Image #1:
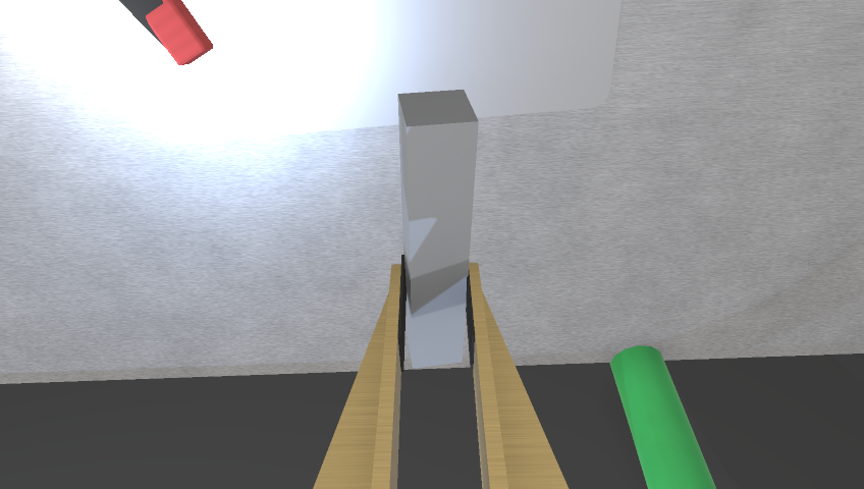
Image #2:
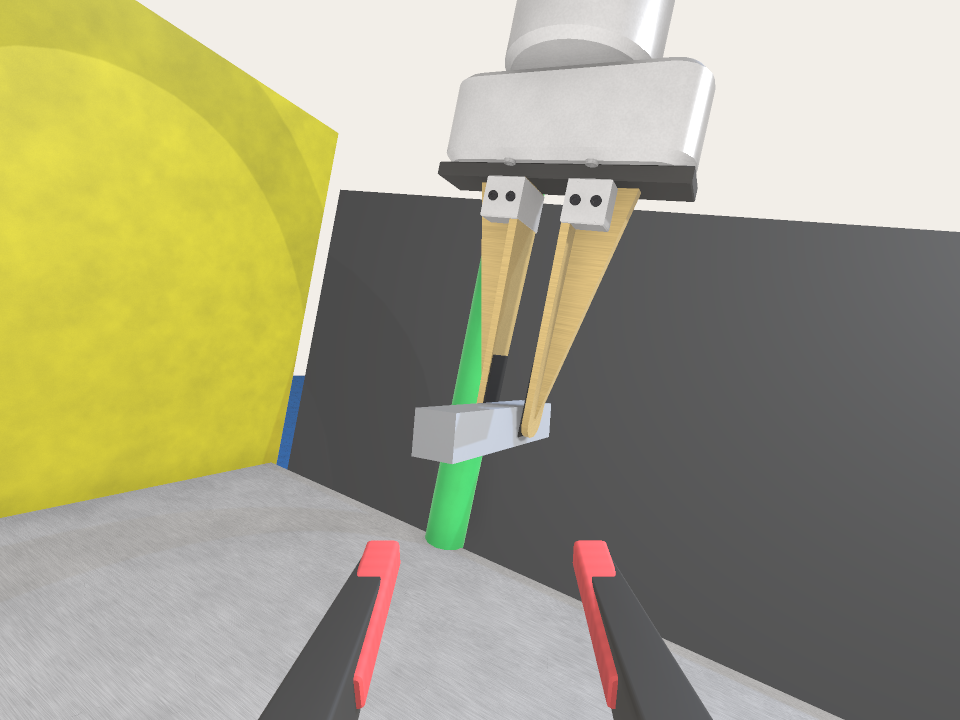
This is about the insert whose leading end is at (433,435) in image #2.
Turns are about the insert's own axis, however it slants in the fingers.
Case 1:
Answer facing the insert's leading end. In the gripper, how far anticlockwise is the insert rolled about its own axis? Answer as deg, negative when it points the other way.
9

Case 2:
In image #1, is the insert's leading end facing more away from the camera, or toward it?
toward

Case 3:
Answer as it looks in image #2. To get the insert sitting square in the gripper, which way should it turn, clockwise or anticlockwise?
clockwise

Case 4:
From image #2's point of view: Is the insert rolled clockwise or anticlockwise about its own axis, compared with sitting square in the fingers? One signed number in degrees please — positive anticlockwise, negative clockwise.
9

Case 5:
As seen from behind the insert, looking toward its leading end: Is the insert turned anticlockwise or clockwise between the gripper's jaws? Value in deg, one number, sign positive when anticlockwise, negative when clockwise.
-9
